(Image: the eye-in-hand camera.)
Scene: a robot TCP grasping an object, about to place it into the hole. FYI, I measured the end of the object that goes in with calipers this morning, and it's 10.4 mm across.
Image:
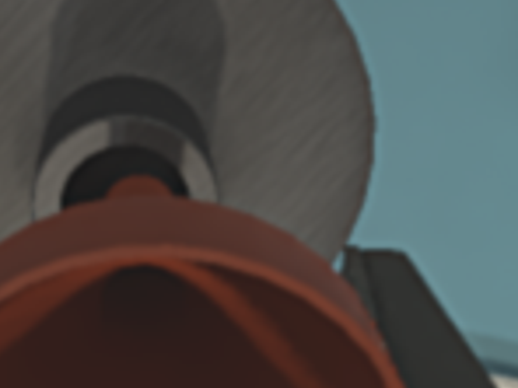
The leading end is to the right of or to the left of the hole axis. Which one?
Right
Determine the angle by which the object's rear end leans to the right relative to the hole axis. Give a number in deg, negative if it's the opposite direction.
0
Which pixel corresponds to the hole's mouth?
(125, 208)
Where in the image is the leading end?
(139, 209)
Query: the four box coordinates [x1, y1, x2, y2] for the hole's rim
[59, 144, 191, 269]
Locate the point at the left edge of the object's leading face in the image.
(103, 211)
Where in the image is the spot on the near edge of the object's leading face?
(138, 175)
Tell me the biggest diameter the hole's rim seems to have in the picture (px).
133 px
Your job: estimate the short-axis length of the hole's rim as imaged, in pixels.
125 px
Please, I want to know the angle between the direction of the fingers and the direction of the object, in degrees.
18°
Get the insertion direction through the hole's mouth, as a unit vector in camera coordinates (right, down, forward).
[0.00, -0.37, 0.93]
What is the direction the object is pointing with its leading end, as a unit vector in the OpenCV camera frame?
[0.00, -0.38, 0.93]
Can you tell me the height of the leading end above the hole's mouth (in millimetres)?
2.2 mm
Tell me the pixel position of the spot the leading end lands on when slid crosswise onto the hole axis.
(125, 214)
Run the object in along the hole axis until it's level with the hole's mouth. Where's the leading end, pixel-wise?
(139, 203)
